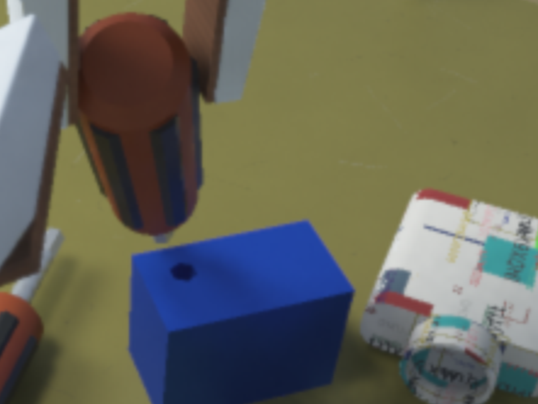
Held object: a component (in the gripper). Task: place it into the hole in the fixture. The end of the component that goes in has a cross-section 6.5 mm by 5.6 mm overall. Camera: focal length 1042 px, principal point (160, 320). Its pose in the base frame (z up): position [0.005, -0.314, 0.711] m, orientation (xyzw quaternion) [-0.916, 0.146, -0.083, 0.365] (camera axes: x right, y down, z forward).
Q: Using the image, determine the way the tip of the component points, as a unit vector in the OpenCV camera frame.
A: [0.05, 0.17, 0.98]
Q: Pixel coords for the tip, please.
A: (162, 233)
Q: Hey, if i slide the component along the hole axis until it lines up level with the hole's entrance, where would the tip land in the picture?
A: (161, 237)
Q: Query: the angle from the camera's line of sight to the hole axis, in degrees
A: 47
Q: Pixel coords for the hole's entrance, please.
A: (183, 271)
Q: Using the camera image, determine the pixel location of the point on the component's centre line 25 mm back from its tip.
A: (156, 207)
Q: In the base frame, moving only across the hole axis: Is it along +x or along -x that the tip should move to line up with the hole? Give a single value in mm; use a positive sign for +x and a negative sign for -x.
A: 1
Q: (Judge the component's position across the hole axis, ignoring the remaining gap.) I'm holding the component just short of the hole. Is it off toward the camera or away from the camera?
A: It's off away from the camera.
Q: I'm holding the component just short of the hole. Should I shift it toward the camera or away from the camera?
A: I should shift it toward the camera.
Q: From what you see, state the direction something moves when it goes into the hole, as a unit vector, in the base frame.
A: [0.00, 0.00, -1.00]
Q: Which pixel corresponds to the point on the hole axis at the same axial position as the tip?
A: (183, 267)
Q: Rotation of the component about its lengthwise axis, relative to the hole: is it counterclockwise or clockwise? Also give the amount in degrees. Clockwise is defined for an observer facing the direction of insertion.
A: Can't tell exactly from this view: probably between 16° clockwise and 18° counterclockwise. A closer look or another angle would help.
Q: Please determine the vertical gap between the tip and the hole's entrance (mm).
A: 2
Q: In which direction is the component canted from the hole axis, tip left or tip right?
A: right
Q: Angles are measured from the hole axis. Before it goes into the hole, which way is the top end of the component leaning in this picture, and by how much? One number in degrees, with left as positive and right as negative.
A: 3°
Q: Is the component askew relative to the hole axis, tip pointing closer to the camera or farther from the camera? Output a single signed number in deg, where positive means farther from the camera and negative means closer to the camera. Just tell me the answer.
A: 34
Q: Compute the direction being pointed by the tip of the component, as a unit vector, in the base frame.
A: [0.27, 0.50, -0.83]
